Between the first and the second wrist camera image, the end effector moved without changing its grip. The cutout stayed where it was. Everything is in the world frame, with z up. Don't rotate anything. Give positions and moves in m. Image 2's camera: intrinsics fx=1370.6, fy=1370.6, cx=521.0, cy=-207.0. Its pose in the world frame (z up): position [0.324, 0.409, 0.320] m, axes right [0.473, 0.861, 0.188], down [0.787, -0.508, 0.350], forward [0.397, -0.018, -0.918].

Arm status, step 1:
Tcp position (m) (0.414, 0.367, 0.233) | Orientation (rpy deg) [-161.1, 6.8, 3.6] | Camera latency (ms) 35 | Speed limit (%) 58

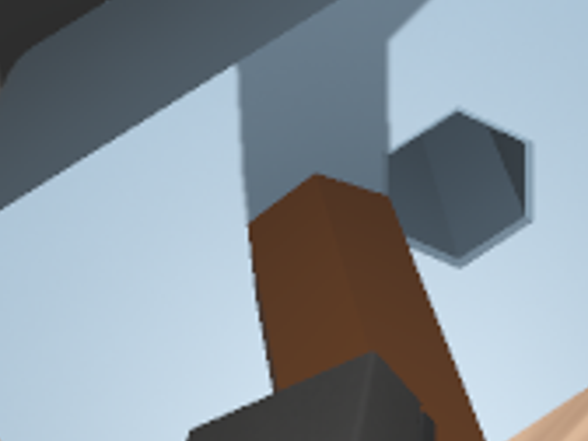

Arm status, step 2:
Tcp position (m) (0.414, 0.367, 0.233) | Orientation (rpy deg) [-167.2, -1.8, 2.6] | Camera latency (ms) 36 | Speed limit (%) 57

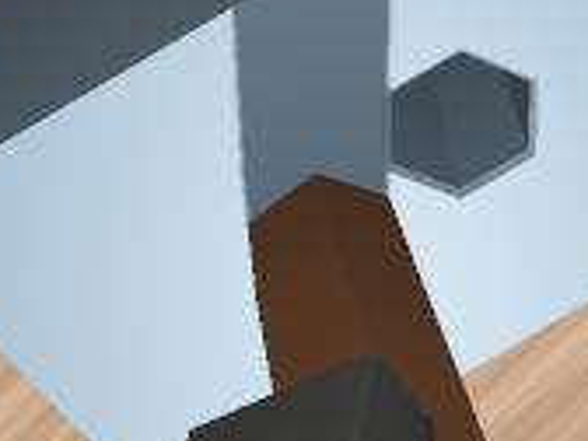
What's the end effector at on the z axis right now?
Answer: 0.233
